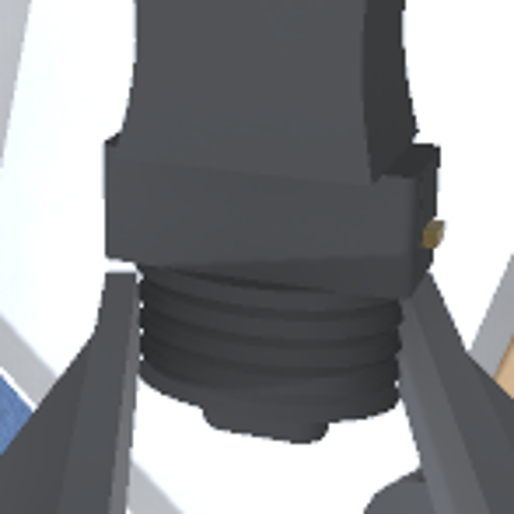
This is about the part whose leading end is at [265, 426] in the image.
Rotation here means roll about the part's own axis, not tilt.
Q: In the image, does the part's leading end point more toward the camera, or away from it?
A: Away

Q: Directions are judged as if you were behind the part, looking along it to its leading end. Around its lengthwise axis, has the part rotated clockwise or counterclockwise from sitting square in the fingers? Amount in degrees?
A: Clockwise, 20.8°
